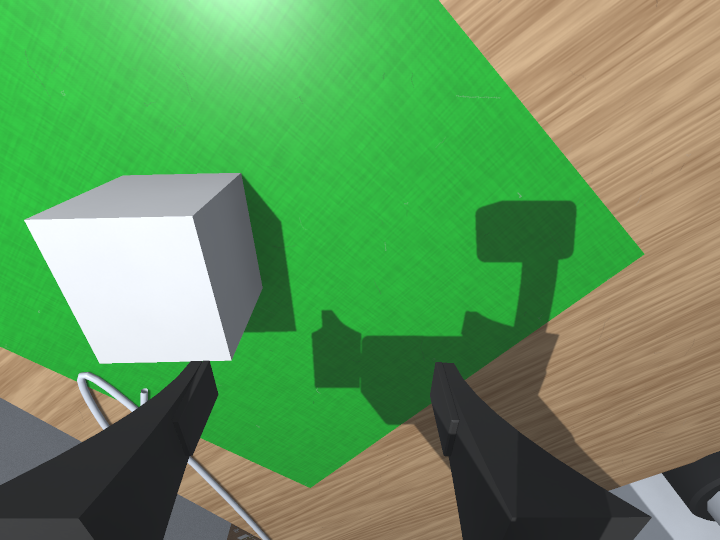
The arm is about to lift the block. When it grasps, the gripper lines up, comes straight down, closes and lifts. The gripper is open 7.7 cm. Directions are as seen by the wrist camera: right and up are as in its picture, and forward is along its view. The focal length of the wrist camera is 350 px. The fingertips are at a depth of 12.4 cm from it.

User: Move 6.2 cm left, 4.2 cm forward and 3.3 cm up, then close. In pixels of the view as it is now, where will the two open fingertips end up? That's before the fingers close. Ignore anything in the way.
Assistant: [119, 281] and [283, 282]

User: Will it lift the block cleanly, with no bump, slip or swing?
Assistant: No
